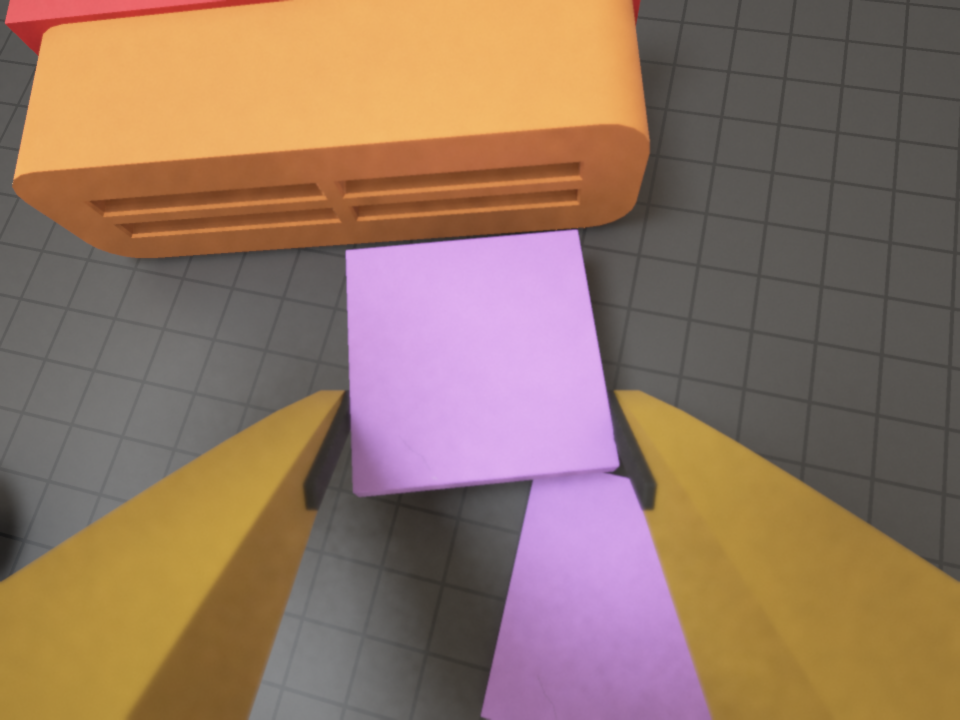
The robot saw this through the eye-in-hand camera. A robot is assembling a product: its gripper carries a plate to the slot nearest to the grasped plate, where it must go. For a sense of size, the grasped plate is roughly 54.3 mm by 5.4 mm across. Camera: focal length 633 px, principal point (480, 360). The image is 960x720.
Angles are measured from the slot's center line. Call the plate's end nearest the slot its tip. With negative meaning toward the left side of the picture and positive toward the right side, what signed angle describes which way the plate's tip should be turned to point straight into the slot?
+3.9°
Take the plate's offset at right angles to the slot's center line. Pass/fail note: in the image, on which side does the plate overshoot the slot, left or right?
Left
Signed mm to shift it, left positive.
-1 mm
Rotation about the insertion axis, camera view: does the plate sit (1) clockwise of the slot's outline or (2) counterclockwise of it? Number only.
1
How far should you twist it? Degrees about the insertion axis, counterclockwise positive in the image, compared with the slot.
+5.3
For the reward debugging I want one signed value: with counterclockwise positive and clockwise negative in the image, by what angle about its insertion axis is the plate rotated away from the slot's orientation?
-5.3°
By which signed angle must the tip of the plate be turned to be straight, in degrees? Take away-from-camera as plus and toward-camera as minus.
-4.1°
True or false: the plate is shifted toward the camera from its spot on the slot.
True
